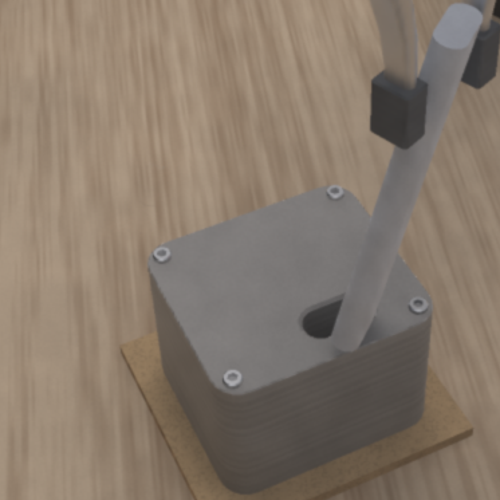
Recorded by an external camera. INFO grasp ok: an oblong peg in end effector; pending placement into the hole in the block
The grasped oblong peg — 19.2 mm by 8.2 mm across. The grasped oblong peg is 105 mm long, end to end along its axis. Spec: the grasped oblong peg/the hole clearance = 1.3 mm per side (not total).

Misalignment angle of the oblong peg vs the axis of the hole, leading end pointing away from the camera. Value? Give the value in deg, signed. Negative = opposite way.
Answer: -2

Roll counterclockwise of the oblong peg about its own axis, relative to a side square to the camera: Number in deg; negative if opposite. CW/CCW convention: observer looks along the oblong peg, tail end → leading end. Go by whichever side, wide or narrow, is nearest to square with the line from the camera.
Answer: -7

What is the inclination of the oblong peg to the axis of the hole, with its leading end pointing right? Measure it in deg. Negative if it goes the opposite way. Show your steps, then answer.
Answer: Leading end at (352, 327)
50 mm back along its center line: (397, 200)
If it were straight, that would be at (355, 200)
The difference has a component of 42.1 px right
At about 3.97 px/mm, that's 42.1 / 3.97 = 10.6 mm
Its tail end leans asin(10.6 / 50) = 12° that way, so its leading end points left
Answer: -12

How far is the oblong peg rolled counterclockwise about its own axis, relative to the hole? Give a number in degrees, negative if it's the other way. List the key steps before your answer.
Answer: Across its leading end, its midline runs from (339, 321) to (365, 333)
Matched to the hole, that would run from (345, 316) to (359, 338)
So it's rolled about 41° counterclockwise
Answer: 41

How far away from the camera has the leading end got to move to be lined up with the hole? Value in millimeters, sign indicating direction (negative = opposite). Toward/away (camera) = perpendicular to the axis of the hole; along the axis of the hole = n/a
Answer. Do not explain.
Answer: 7.3

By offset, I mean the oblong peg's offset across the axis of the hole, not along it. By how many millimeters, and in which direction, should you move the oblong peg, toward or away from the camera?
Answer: 7.3 mm away from the camera

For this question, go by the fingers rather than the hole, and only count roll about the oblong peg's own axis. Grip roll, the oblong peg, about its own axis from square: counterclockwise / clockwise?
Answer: Counterclockwise

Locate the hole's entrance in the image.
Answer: (338, 314)

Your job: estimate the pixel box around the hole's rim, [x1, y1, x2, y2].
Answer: [302, 293, 374, 336]

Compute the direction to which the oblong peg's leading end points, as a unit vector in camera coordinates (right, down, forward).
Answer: [-0.18, 0.72, 0.67]

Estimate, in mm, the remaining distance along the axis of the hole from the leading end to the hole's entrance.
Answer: 3.4 mm

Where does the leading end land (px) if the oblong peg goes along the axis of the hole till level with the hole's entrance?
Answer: (352, 335)
